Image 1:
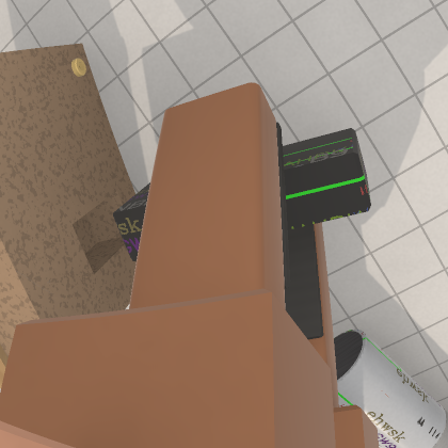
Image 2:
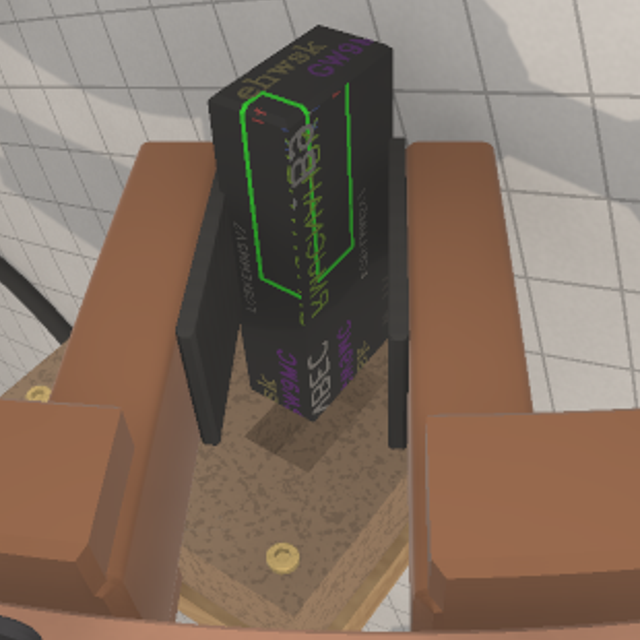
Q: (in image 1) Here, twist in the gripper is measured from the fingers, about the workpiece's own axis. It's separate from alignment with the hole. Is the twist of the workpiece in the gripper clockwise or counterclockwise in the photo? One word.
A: clockwise
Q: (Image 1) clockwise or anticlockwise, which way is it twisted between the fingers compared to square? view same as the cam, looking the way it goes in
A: clockwise
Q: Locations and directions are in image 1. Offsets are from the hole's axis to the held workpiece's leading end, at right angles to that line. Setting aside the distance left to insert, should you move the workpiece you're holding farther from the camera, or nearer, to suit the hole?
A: Nearer
